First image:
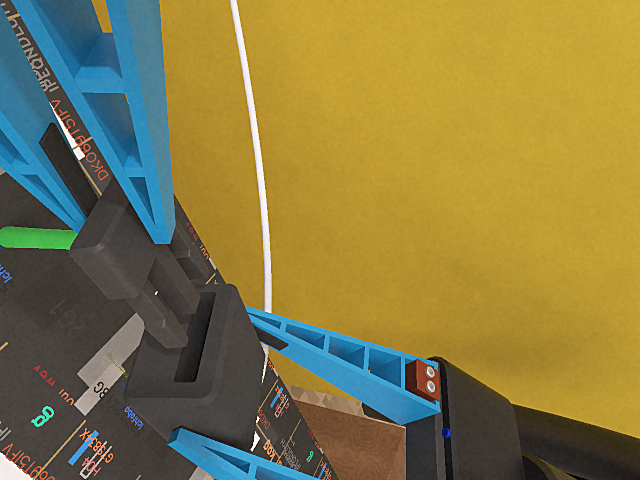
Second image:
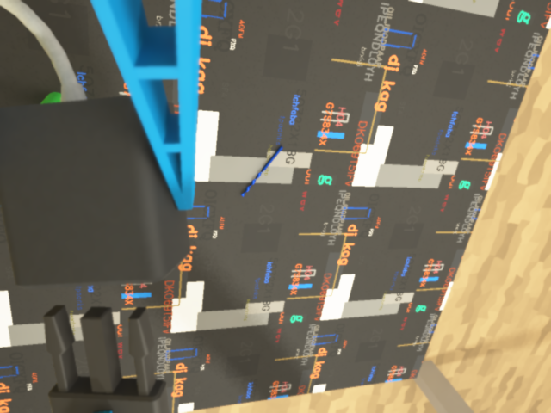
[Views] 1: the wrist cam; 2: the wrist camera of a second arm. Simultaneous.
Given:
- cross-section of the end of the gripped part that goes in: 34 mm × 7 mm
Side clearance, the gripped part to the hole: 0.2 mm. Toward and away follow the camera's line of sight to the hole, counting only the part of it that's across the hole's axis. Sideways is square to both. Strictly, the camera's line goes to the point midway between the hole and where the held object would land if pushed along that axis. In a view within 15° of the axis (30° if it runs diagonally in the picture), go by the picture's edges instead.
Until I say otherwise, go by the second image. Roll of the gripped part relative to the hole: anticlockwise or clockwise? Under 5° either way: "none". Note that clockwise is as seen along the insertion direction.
none
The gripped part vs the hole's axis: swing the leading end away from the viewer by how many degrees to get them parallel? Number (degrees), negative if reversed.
8.3
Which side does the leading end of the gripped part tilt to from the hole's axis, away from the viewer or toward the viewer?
toward
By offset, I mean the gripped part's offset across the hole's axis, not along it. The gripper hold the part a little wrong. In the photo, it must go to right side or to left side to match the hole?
Right side
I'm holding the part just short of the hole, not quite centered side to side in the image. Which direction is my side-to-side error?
Leftward.
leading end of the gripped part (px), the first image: (188, 306)
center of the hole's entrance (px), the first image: (196, 334)
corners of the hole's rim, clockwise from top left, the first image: (196, 292), (216, 291), (195, 382), (173, 382)
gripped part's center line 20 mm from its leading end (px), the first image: (160, 266)
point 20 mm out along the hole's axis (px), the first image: (176, 301)
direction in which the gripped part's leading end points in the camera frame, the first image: [0.23, 0.70, 0.68]
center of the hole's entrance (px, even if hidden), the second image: (101, 275)
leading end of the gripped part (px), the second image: (95, 311)
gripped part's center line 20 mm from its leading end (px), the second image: (104, 365)
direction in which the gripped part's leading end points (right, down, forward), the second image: [-0.01, -0.96, -0.29]
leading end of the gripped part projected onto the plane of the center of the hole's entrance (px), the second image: (90, 276)
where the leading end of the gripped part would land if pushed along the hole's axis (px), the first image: (199, 325)
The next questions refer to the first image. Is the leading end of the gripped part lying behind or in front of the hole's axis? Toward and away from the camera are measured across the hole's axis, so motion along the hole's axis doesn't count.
behind
